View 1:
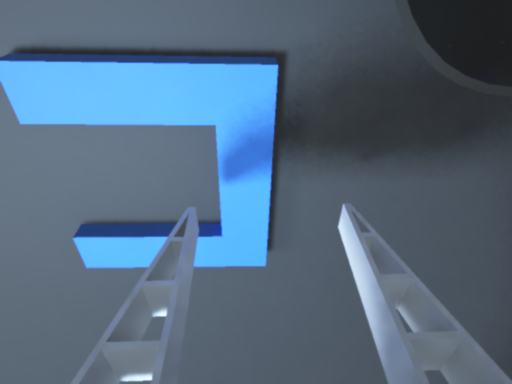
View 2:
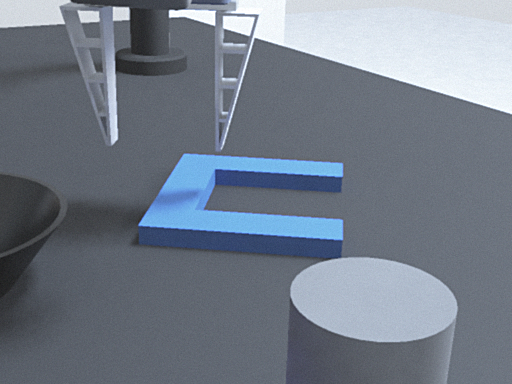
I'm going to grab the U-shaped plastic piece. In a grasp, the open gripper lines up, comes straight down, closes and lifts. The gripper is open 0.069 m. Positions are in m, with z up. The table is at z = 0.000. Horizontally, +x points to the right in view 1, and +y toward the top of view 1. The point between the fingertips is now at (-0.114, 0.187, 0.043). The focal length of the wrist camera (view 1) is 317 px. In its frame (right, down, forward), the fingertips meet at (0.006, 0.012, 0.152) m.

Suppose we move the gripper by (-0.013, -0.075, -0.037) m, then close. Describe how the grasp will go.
A finger hits the U-shaped plastic piece on the way in.
